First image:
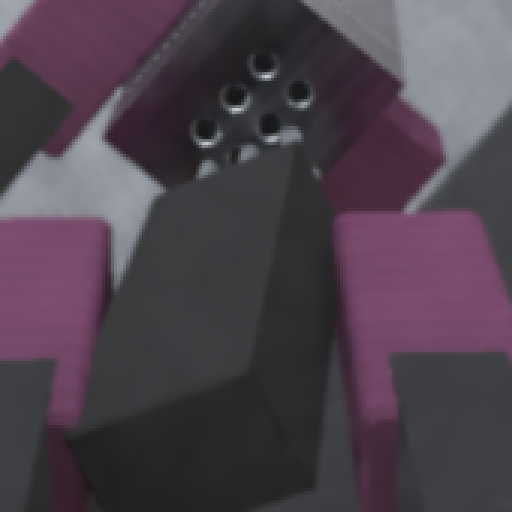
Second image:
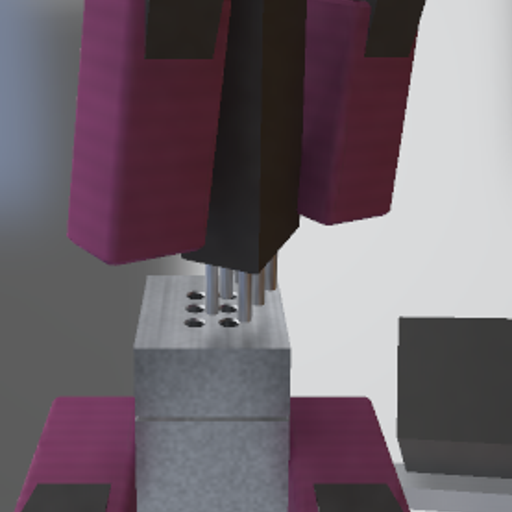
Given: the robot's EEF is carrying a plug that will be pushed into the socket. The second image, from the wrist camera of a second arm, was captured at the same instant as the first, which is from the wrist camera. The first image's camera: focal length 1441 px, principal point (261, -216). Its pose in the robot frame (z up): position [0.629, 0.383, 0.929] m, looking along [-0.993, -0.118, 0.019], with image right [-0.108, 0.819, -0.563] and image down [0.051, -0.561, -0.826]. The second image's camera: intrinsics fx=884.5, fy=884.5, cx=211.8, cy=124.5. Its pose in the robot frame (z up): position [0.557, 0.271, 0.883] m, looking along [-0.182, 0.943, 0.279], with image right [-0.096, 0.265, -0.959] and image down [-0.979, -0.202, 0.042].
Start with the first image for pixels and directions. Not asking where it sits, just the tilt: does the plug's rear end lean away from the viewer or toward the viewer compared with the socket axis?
away
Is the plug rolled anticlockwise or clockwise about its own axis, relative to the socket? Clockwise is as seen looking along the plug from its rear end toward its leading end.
clockwise
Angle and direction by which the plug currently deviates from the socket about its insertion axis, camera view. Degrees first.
25° clockwise
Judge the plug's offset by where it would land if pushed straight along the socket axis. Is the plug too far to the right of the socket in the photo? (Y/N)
Y
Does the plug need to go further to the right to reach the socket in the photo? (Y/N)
N
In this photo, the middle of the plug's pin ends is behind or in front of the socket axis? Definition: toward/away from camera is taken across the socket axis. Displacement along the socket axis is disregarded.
behind
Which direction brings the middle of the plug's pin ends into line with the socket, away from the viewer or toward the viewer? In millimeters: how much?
3.8 mm toward
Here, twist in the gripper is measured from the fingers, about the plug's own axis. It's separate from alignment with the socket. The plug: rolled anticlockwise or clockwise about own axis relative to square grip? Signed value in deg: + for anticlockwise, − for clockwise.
26
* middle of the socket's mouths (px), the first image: (252, 112)
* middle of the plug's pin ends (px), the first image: (260, 172)
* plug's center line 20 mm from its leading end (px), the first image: (221, 324)
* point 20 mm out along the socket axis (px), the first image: (233, 226)
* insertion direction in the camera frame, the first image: [0.05, -0.13, 0.99]
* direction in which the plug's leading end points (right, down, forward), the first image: [0.12, -0.21, 0.97]
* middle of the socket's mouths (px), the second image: (212, 308)
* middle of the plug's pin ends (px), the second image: (242, 299)
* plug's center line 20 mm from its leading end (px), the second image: (244, 112)
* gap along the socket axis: 2.1 mm
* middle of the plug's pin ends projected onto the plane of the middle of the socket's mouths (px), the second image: (241, 318)
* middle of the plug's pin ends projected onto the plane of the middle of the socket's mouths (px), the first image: (261, 161)
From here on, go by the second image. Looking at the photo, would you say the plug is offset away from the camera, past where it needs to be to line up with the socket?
No
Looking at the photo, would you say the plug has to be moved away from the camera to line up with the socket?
Yes
